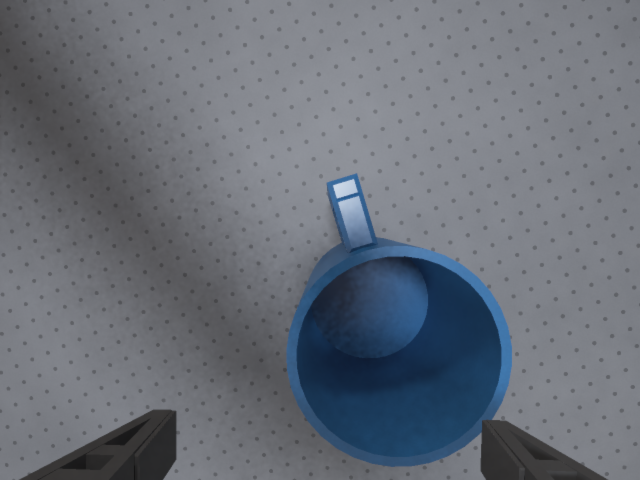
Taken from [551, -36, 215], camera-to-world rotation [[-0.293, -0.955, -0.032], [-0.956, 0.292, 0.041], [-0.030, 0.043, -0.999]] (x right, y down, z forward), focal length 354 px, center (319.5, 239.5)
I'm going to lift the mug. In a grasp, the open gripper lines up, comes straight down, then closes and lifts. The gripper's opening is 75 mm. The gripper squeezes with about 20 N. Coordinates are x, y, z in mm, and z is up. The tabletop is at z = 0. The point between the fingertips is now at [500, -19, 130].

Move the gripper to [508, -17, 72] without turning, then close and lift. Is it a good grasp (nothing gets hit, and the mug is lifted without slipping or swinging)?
Yes.

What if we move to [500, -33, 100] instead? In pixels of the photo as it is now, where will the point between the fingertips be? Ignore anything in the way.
[366, 373]

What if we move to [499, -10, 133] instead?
[291, 462]
